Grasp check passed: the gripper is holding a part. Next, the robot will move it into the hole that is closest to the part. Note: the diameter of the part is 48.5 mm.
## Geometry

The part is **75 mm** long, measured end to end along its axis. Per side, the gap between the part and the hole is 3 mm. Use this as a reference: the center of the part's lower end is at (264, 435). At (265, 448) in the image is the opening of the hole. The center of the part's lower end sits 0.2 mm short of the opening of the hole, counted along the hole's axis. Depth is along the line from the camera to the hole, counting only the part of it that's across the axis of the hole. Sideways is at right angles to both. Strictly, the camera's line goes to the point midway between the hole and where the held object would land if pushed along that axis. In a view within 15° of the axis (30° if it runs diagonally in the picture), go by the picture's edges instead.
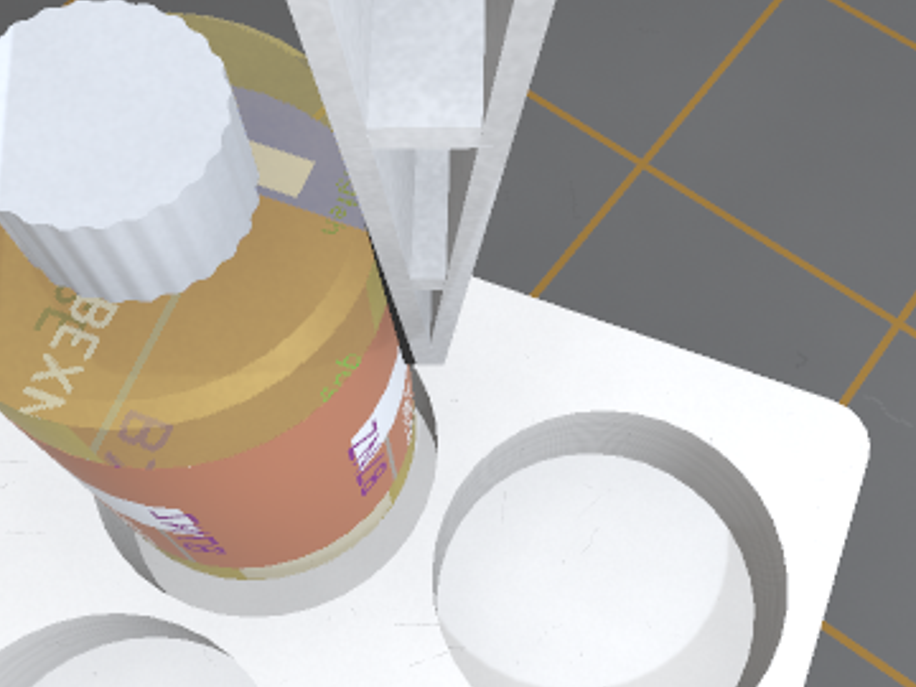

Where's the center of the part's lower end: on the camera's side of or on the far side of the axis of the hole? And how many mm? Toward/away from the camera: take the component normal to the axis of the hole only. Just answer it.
far side, 2.0 mm
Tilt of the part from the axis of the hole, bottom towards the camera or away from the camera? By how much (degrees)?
0 deg
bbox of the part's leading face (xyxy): [123, 310, 404, 570]
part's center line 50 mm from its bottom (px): (172, 263)
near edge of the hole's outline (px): (344, 594)
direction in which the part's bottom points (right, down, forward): [-0.02, 0.29, 0.96]
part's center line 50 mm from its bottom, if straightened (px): (172, 263)
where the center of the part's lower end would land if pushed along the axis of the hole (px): (264, 435)
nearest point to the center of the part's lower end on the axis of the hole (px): (265, 447)
